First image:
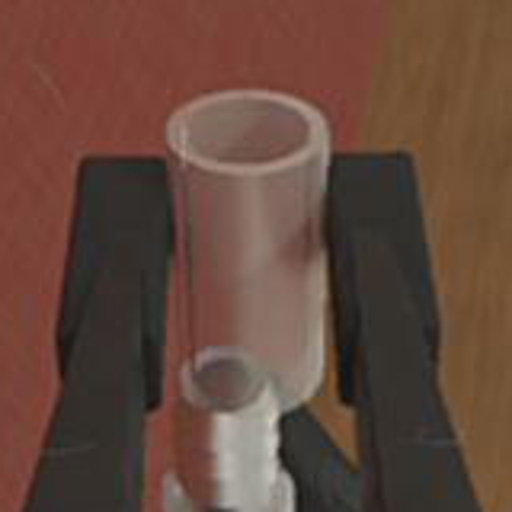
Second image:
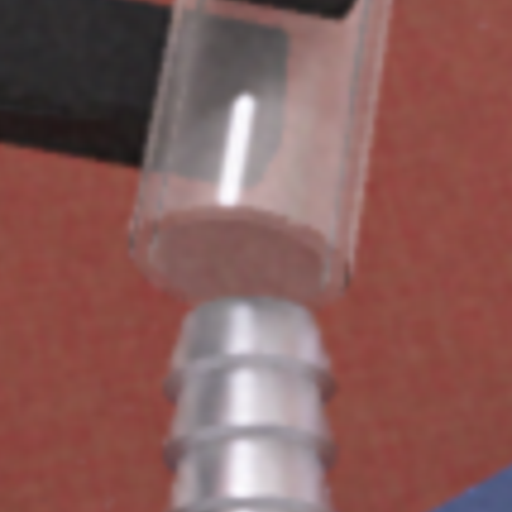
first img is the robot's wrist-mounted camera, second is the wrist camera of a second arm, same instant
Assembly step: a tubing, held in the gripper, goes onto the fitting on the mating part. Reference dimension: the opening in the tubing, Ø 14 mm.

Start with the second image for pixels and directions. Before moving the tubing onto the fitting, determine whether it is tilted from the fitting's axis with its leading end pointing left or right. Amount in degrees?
Left, 9 deg
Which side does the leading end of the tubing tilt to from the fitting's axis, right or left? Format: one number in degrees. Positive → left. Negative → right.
+9
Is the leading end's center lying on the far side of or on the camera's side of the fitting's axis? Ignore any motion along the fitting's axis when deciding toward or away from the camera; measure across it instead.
Camera's side
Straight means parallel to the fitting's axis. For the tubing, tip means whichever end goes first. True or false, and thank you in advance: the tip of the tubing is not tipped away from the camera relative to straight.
True
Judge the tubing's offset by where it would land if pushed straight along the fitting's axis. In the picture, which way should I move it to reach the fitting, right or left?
right
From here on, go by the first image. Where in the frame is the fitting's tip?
(223, 379)
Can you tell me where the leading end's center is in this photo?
(249, 370)
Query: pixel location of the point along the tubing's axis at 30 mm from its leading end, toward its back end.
(247, 159)
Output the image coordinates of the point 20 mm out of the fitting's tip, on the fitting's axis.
(220, 263)
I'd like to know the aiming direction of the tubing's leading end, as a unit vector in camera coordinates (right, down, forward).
[-0.02, 0.86, 0.52]
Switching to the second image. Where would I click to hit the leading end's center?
(238, 265)
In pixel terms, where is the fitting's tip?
(249, 325)
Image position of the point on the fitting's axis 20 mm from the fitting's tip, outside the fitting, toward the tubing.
(249, 105)
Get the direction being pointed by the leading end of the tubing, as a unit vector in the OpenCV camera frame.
[-0.15, 0.90, -0.40]
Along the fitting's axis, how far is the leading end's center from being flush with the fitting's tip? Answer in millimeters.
3.5 mm
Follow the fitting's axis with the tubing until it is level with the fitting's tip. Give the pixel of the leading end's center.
(238, 306)
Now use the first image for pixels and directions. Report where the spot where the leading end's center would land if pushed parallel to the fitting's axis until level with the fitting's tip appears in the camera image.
(249, 389)
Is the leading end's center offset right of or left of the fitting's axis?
Right
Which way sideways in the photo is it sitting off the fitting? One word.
right
